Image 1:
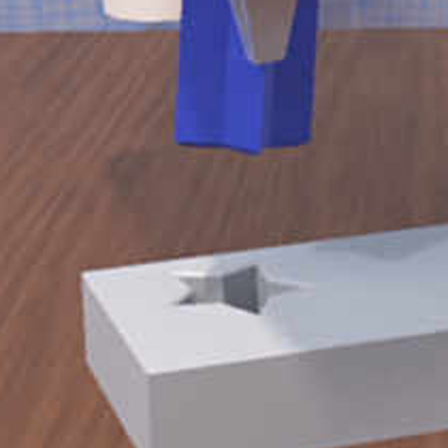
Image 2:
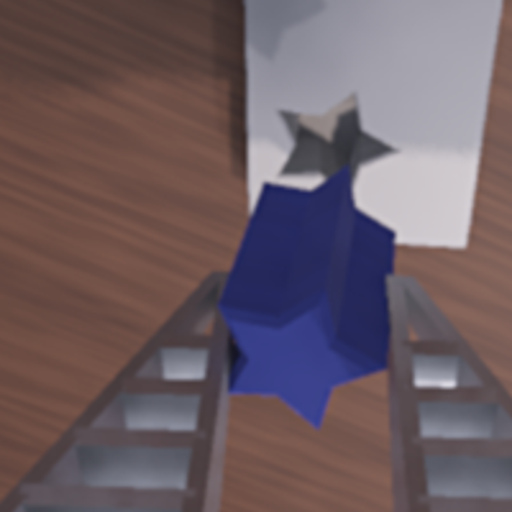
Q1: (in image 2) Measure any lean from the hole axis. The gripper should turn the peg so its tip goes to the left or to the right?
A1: So the tip goes to the left.
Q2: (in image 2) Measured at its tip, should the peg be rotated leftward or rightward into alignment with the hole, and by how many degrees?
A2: Leftward, 3°
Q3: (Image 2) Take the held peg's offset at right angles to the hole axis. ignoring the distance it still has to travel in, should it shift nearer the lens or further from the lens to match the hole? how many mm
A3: further from the lens, 1.4 mm
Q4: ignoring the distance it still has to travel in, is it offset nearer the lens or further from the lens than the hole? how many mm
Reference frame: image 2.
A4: nearer the lens, 1.4 mm
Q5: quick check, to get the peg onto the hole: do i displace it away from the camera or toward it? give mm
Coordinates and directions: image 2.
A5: away from the camera, 1.4 mm
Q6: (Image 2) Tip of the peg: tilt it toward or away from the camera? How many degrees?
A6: Toward, 6°
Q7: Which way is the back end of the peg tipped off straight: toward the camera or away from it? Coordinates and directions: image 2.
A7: The back end is tipped toward the camera.
